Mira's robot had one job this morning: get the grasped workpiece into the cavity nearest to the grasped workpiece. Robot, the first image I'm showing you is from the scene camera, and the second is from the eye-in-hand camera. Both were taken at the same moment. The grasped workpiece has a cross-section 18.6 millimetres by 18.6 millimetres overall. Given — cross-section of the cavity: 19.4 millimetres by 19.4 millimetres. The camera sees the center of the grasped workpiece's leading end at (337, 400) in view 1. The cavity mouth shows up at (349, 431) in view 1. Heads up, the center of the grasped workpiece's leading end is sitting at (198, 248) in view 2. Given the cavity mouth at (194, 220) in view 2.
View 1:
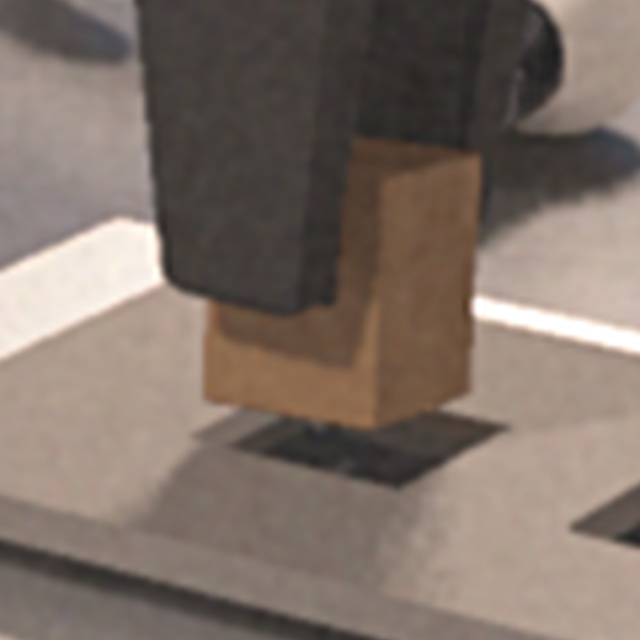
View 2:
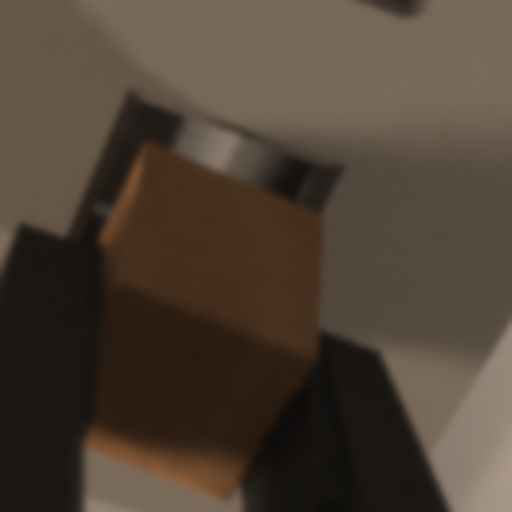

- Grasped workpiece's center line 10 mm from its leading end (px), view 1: (340, 298)
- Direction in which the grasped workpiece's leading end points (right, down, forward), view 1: [0.00, 0.98, 0.19]
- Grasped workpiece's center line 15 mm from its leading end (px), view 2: (183, 337)
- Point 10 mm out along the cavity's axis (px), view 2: (196, 273)
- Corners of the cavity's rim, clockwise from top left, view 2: (139, 107), (322, 173), (245, 325), (71, 267)
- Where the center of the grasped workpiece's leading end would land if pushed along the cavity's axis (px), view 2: (197, 232)
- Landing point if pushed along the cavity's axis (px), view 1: (335, 431)
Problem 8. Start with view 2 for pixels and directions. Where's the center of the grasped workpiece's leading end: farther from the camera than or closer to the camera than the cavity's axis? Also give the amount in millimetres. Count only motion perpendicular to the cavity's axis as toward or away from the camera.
1 mm farther
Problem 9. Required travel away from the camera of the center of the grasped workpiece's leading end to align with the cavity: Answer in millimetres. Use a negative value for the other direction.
-1
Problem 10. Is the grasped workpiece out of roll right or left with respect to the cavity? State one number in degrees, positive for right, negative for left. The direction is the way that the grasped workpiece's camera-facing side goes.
1
